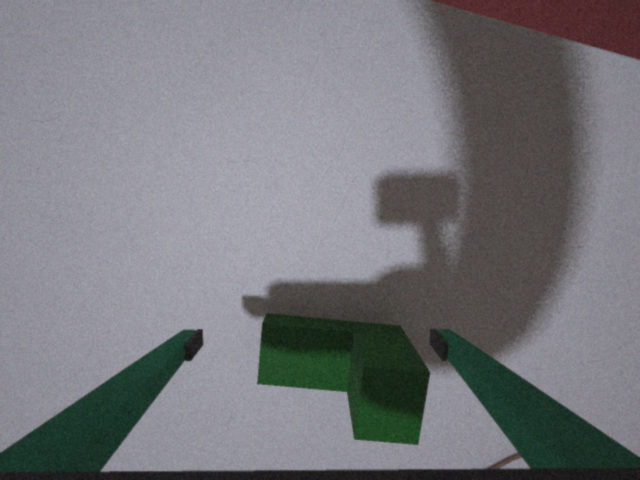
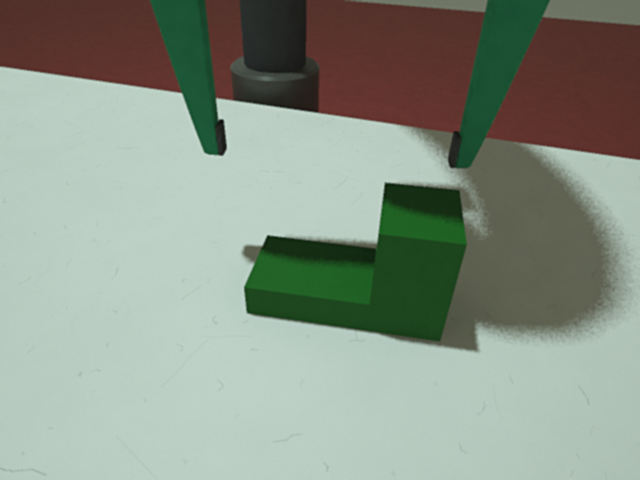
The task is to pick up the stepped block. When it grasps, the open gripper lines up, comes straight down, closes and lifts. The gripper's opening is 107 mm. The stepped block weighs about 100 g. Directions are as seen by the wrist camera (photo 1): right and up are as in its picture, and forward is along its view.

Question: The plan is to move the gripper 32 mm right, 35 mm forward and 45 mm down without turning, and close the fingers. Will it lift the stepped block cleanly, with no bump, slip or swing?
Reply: Yes

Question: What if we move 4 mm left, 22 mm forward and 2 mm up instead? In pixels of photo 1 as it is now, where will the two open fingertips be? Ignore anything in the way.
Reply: (211, 320) and (407, 320)

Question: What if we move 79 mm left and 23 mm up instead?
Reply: (35, 288) and (262, 288)

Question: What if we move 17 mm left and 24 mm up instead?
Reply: (168, 286) and (394, 286)

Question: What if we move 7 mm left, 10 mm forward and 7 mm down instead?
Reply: (197, 343) and (408, 343)
